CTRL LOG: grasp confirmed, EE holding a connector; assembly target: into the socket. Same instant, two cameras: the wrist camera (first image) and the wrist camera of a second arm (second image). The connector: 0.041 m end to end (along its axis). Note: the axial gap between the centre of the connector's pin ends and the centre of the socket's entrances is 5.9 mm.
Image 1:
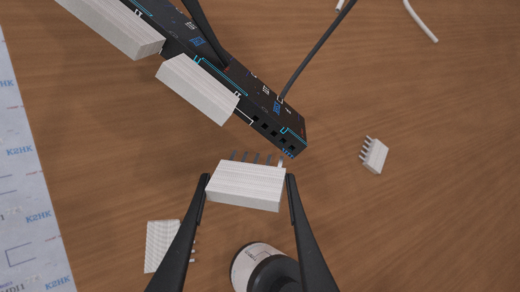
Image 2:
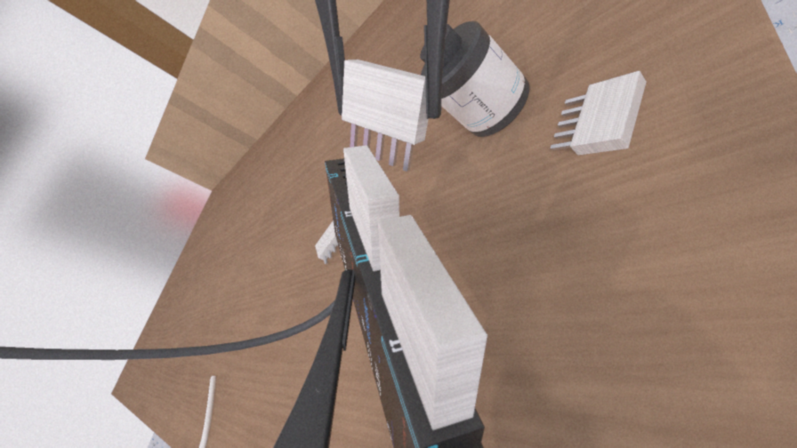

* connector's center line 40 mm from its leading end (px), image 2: (388, 71)
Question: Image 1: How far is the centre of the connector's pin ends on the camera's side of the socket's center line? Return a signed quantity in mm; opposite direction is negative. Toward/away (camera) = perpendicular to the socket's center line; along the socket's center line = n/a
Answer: -14.1
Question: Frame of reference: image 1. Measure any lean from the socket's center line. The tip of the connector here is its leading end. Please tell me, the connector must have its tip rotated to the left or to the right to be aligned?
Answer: To the left.
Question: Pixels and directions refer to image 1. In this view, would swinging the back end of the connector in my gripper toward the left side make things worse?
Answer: Yes
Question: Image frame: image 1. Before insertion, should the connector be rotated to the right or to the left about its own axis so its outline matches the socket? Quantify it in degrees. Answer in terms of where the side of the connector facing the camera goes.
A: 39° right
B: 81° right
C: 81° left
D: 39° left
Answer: A
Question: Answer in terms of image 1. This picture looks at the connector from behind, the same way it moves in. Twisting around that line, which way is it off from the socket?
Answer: Counterclockwise.
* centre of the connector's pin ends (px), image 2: (378, 159)
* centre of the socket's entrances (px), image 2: (347, 176)
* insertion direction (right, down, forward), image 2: [0.02, 0.83, 0.56]
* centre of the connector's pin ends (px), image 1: (258, 154)
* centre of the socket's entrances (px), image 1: (274, 134)
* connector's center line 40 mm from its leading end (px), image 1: (241, 199)
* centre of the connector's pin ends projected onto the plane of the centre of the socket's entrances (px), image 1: (259, 149)
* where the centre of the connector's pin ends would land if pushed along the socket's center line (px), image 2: (379, 170)
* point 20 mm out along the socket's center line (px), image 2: (343, 135)
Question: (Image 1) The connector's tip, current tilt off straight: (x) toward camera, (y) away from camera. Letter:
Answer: x
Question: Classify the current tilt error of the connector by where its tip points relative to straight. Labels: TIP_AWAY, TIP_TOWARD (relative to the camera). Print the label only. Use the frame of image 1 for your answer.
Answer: TIP_TOWARD
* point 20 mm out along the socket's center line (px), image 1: (271, 150)
